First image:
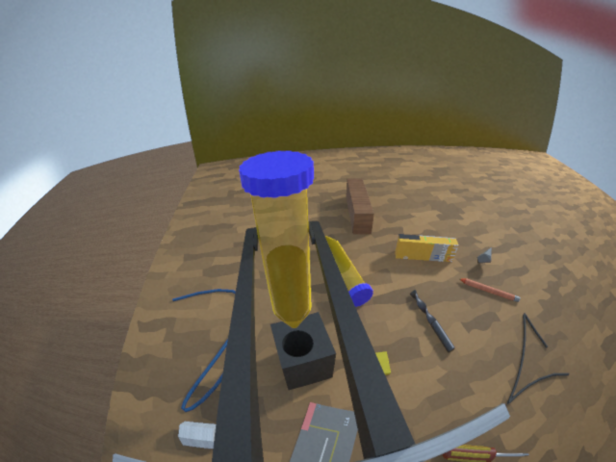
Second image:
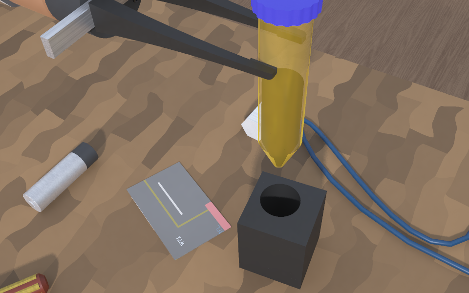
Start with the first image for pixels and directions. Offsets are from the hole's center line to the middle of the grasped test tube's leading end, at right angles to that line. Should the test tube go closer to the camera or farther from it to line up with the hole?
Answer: Farther
